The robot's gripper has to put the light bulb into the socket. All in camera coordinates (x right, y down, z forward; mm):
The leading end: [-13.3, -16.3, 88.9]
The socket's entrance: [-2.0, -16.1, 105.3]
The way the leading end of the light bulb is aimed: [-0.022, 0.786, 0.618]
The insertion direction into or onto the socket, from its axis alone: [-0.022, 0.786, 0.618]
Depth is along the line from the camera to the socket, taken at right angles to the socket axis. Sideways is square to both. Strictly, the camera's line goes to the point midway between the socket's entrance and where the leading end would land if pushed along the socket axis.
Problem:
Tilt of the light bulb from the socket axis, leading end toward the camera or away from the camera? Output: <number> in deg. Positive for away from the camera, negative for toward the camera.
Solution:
0

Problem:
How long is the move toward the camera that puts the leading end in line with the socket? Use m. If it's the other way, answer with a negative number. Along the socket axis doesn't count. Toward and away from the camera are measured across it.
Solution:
-0.012

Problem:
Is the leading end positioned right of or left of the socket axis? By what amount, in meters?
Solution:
0.012 m left
